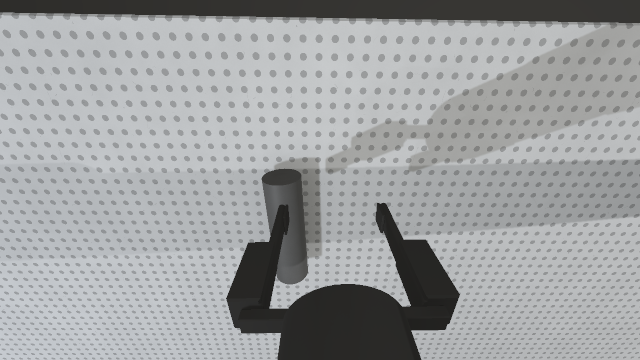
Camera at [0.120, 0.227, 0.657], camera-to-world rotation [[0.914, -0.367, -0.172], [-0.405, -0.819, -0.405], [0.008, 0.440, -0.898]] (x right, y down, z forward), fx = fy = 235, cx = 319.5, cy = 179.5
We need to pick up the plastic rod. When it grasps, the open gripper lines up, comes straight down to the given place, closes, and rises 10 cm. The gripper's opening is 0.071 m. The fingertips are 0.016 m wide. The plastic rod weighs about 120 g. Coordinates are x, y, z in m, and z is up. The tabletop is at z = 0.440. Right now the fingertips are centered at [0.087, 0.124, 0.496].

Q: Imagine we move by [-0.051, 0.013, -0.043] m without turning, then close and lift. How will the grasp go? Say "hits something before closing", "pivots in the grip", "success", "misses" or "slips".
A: success
